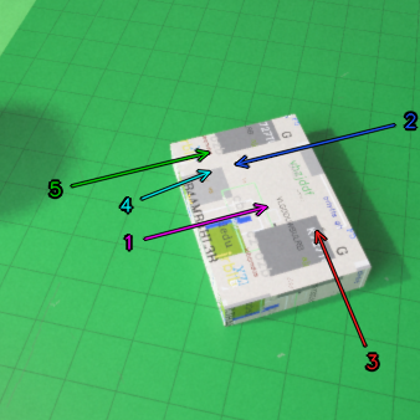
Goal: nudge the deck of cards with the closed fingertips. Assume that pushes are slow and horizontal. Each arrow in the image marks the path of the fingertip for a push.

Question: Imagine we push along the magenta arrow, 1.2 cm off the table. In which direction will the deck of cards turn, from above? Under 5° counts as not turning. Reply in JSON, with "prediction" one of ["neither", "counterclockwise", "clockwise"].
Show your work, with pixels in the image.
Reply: The push goes from (145, 238) to (265, 207).
In the image, it goes mostly right.
The center of mass is at (262, 212). Projected to the push's height, it's at (263, 207).
The push's line passes through the center of mass.
Pushing right, through the center of mass, slides it with almost no turn.
Answer: {"prediction": "neither"}
